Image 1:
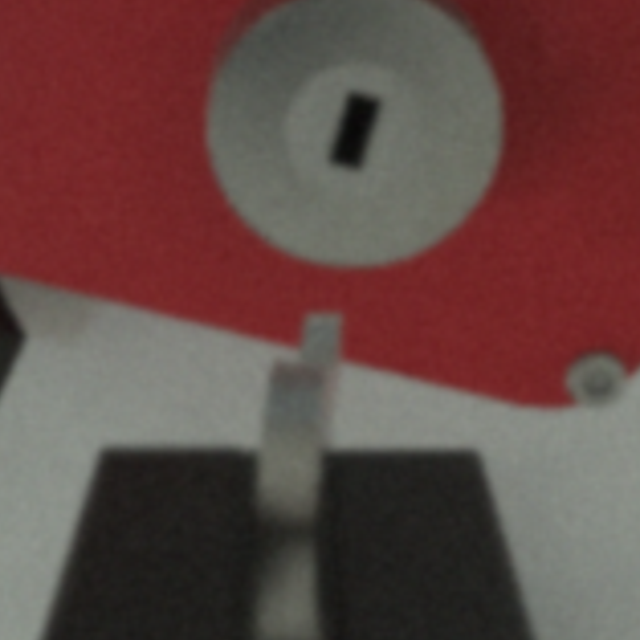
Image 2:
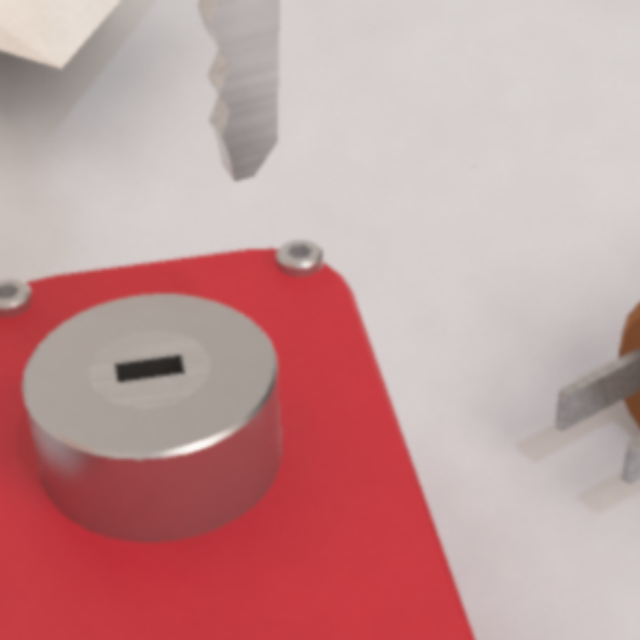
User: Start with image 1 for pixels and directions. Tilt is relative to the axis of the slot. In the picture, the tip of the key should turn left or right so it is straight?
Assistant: left
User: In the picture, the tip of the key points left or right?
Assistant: right
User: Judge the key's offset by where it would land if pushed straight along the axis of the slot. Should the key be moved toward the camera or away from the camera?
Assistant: toward the camera
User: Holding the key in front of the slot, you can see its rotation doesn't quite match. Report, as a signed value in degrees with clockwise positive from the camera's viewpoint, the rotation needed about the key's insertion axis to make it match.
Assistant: +15 degrees
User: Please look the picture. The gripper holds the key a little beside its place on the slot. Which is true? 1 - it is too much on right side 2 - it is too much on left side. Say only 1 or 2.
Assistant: 2
